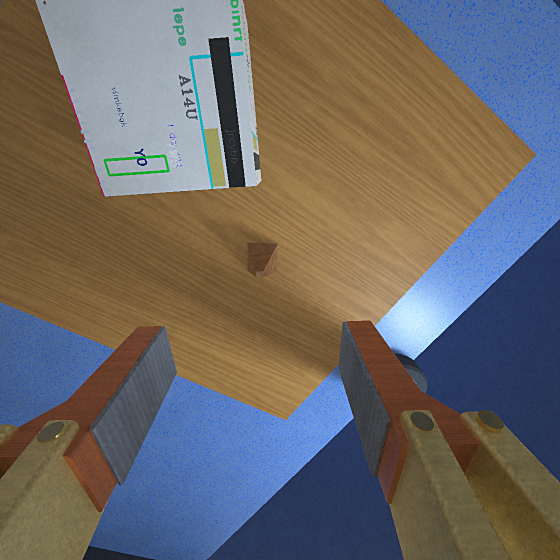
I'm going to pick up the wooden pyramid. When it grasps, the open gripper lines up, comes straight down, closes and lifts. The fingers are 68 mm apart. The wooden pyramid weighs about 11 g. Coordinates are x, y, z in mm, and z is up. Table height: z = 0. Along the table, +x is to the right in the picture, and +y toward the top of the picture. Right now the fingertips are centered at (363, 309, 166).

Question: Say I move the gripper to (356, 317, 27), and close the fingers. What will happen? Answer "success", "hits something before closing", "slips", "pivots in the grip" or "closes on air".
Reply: closes on air
